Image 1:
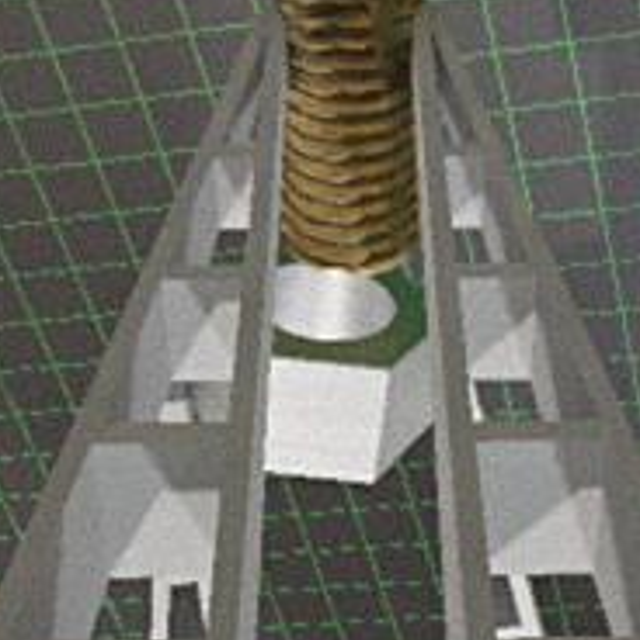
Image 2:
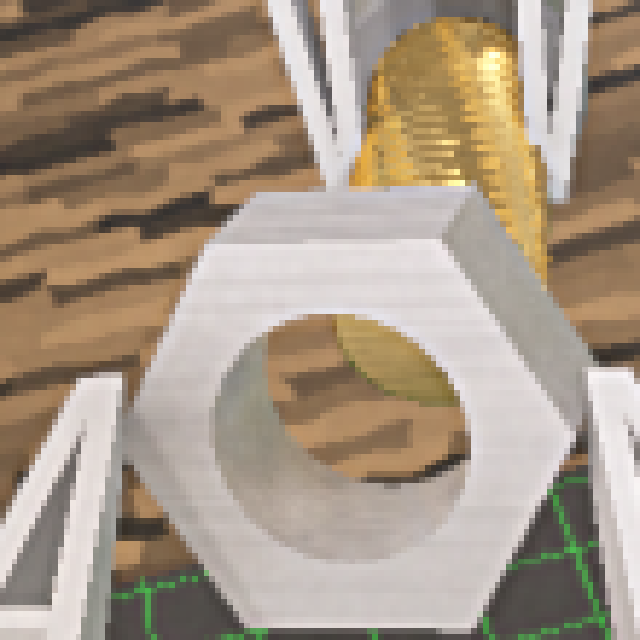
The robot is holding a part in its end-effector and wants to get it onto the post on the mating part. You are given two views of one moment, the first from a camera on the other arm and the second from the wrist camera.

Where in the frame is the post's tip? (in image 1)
(350, 235)
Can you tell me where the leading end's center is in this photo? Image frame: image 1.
(322, 299)
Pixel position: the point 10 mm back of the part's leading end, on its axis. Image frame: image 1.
(312, 377)
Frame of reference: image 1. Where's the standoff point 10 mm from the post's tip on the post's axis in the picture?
(350, 308)
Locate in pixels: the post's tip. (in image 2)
(436, 312)
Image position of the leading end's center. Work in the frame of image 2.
(383, 370)
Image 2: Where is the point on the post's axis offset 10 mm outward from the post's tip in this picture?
(429, 377)
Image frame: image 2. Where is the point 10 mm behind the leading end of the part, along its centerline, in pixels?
(352, 420)
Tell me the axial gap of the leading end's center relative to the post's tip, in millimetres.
8.7 mm
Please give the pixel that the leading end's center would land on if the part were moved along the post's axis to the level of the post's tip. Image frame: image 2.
(391, 313)
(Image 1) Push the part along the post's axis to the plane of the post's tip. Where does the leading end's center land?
(322, 236)
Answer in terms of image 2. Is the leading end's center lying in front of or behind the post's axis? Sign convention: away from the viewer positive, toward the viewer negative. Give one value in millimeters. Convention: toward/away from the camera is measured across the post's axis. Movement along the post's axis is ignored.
0.5
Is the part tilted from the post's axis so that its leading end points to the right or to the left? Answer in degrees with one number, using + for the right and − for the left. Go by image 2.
9
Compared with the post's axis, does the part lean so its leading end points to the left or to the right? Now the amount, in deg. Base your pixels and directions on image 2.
right, 9 degrees
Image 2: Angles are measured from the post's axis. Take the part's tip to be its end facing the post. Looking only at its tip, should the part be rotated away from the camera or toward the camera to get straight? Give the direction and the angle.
Toward the camera, 8°
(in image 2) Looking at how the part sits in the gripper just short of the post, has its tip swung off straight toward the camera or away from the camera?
Its tip has swung 8° away from the camera.
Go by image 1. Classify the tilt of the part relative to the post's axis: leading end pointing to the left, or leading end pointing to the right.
right
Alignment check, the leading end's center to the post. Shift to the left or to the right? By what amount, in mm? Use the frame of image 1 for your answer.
right, 3.2 mm
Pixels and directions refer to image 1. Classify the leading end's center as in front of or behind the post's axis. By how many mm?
0.0 mm
